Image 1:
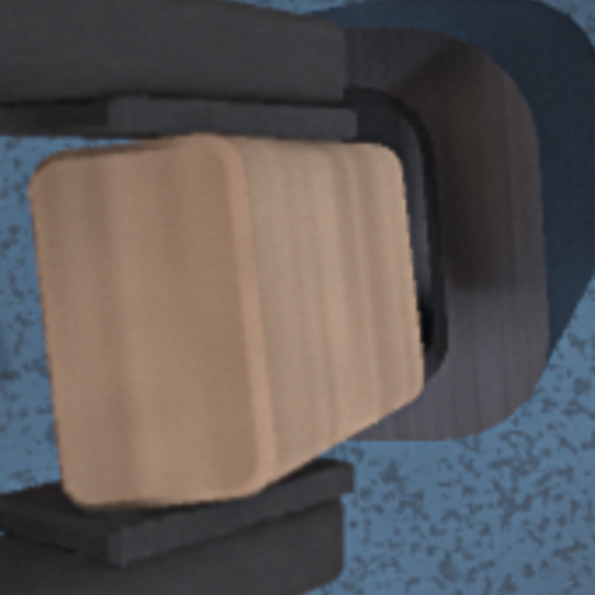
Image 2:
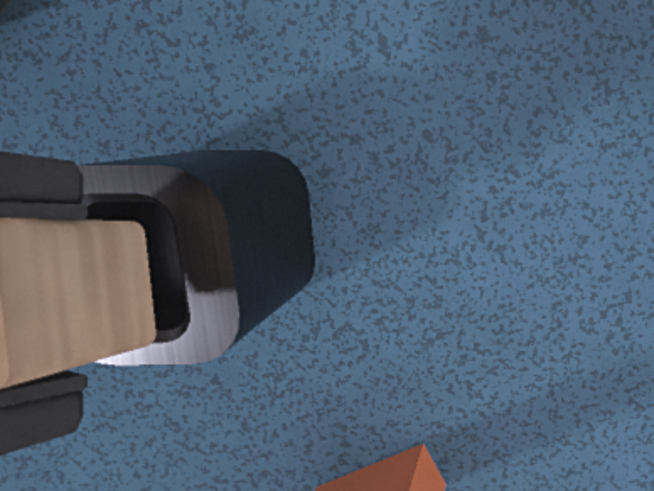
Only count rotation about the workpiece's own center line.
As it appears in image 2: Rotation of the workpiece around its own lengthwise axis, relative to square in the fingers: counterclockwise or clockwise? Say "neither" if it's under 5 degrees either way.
counterclockwise
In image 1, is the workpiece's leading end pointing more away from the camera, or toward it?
away
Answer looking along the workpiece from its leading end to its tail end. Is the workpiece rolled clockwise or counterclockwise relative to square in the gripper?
clockwise
